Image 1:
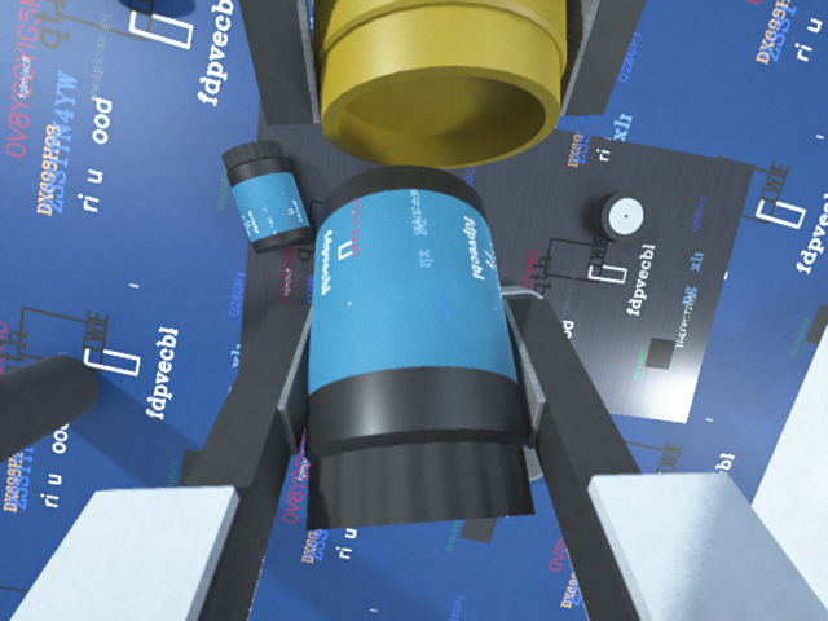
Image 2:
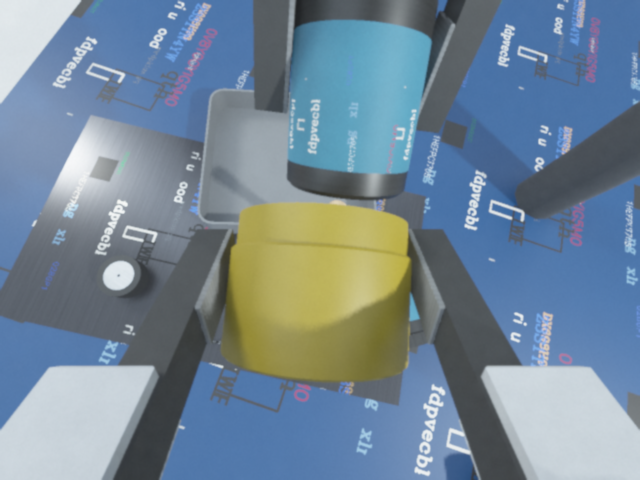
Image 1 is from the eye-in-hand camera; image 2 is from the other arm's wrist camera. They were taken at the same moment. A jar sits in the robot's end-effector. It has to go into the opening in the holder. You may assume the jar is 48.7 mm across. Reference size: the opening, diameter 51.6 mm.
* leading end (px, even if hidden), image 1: [402, 224]
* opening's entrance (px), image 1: [438, 132]
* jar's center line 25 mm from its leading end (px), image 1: [406, 297]
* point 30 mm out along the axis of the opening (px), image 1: [441, 251]
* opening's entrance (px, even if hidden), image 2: [323, 223]
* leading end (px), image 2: [344, 186]
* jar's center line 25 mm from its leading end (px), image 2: [351, 123]
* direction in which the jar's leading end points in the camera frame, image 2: [-0.08, 0.93, 0.36]
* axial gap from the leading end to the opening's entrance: 19.5 mm
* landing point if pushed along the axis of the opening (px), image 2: [341, 232]
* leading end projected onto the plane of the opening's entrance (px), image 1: [400, 157]

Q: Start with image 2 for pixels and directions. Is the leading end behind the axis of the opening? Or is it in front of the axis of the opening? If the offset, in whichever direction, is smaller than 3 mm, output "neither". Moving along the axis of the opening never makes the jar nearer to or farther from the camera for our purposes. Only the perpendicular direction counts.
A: behind

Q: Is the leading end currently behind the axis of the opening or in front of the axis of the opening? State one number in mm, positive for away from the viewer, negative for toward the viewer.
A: 18.7

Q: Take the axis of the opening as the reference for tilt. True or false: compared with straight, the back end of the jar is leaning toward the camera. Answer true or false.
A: true

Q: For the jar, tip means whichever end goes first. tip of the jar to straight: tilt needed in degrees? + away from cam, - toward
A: -28°

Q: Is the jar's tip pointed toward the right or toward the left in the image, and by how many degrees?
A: Toward the left, 2°

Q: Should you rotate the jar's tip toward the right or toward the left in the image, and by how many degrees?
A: Toward the right, 2°
